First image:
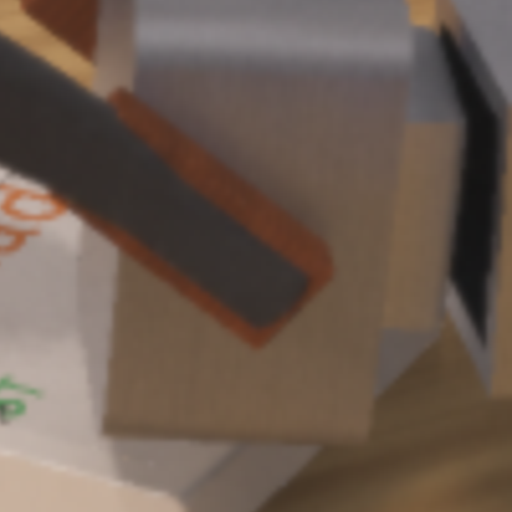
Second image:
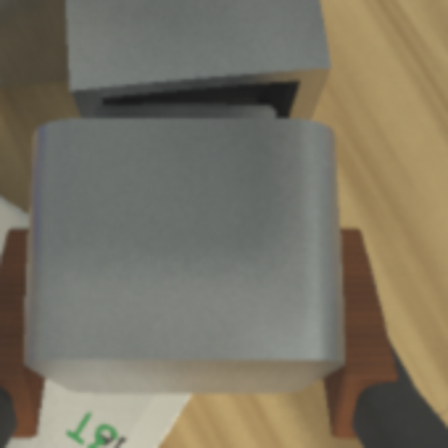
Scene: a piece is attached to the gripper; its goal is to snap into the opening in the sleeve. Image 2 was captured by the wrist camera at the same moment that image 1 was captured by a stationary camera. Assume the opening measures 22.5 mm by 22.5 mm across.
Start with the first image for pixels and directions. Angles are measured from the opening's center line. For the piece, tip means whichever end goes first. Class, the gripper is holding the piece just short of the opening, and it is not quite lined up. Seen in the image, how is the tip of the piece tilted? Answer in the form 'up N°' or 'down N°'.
down 5°

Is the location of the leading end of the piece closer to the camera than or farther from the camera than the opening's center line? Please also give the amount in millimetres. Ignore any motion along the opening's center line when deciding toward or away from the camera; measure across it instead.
farther, 2.3 mm

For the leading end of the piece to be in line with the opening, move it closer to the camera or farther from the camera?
closer

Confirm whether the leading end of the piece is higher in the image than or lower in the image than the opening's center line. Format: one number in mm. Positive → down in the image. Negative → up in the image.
-0.7

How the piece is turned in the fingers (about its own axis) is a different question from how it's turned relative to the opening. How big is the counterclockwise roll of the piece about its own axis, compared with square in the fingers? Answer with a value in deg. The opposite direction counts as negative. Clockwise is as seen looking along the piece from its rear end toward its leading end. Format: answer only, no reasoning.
0

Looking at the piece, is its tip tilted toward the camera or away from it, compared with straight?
toward

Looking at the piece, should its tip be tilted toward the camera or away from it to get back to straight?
away
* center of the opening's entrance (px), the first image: (463, 182)
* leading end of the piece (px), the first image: (441, 177)
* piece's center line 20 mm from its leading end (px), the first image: (237, 168)
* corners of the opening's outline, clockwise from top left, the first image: (443, 30), (496, 127), (483, 338), (432, 235)
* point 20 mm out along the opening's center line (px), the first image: (261, 192)
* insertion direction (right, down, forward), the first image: [0.96, -0.06, 0.27]
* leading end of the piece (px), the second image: (184, 135)
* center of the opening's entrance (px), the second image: (200, 121)
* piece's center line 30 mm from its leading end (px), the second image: (184, 359)
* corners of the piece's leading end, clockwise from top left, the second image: (99, 105), (269, 105), (256, 162), (112, 162)
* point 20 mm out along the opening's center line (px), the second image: (215, 267)
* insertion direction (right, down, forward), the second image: [-0.09, -0.98, 0.17]
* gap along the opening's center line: 1.7 mm
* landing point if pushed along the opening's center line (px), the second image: (183, 124)
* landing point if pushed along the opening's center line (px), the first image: (457, 176)

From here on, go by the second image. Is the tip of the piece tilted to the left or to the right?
The tip is tilted to the right.

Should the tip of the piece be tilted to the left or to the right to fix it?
The tip should be tilted to the left.

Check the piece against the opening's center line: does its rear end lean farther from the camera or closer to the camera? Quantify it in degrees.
closer, 3°

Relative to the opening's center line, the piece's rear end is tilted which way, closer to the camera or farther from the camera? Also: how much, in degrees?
closer, 3°
